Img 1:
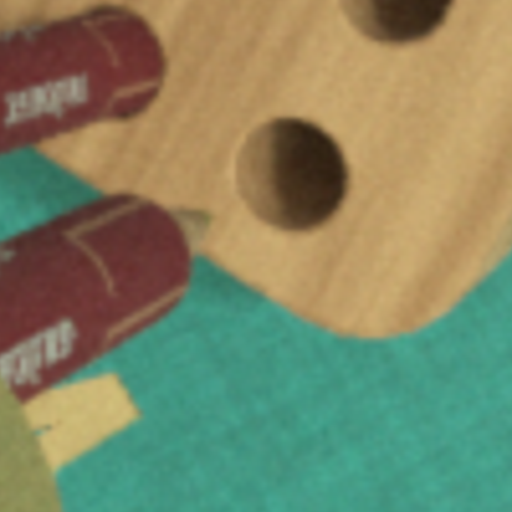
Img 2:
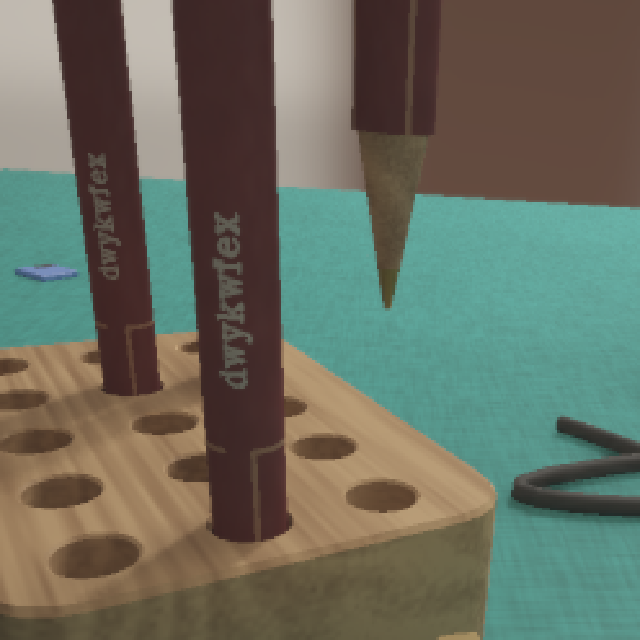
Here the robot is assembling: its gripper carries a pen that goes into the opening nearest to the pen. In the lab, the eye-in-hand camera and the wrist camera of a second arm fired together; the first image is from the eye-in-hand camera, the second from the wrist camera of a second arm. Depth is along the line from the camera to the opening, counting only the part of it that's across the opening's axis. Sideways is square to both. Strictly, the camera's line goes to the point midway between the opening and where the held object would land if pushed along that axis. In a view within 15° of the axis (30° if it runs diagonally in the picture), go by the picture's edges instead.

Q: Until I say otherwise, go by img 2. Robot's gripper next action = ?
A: It's lined up and straight, so push it straight in.
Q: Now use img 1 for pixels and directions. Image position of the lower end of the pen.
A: [207, 217]
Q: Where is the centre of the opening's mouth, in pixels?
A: [289, 174]
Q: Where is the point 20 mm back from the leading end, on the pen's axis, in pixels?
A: [136, 254]
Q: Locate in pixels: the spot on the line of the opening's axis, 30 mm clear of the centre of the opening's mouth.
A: [203, 218]
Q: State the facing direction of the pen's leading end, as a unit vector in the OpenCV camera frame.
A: [0.40, 0.01, 0.92]
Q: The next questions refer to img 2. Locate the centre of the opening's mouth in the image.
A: [381, 494]
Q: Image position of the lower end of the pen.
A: [387, 308]
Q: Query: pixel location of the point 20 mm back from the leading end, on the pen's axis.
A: [392, 153]
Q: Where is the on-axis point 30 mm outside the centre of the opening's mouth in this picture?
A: [386, 301]
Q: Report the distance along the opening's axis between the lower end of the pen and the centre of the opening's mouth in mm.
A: 29.0 mm
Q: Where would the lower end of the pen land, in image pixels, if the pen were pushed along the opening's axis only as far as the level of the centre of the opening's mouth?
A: [381, 494]
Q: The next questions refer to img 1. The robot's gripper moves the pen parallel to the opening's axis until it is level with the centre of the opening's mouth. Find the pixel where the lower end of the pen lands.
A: [289, 175]
